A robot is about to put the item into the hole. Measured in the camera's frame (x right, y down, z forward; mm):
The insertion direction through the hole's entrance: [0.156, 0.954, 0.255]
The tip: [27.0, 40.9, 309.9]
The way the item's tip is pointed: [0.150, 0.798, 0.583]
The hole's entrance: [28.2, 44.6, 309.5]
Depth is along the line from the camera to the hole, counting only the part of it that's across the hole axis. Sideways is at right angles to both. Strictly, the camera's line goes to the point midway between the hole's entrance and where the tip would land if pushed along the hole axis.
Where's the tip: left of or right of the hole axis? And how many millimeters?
0.7 mm left

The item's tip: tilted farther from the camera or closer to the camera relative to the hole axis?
farther

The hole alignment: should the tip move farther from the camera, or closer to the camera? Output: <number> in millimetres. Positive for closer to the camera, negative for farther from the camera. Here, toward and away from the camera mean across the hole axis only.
1.4

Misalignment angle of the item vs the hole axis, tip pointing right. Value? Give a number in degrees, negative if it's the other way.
0
